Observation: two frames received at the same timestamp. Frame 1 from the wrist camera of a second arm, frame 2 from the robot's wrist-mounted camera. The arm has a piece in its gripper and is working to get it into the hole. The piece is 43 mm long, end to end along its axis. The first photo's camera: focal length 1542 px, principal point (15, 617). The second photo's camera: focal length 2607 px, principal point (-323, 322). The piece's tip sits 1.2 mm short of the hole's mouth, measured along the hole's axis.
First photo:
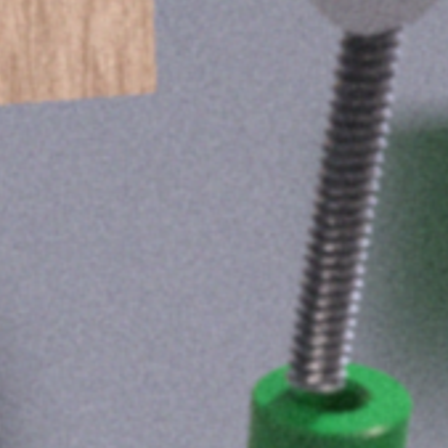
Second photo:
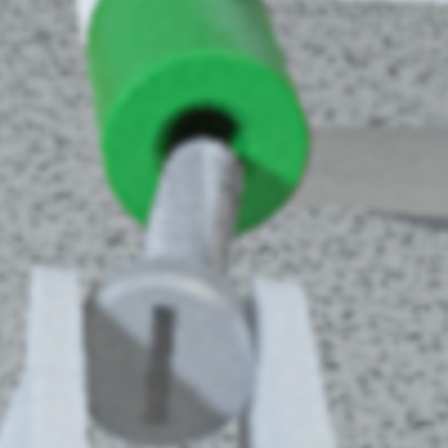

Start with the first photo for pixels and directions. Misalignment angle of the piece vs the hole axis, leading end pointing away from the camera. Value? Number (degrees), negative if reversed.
-9
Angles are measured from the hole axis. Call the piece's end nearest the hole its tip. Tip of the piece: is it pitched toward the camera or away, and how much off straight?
Toward, 9°
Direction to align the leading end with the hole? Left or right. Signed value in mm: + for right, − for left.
2
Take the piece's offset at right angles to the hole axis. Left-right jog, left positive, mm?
-2 mm
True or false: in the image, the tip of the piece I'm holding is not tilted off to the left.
False
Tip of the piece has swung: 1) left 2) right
1
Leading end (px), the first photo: (313, 383)
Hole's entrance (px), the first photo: (330, 394)
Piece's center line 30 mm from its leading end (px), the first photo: (366, 66)
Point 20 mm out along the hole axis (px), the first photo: (351, 200)
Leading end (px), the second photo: (203, 177)
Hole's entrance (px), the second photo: (205, 149)
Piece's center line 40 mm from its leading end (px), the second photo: (163, 347)
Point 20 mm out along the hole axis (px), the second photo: (230, 248)
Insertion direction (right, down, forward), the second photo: [0.10, -0.40, 0.91]
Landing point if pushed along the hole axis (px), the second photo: (202, 171)
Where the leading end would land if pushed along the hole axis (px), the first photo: (312, 394)
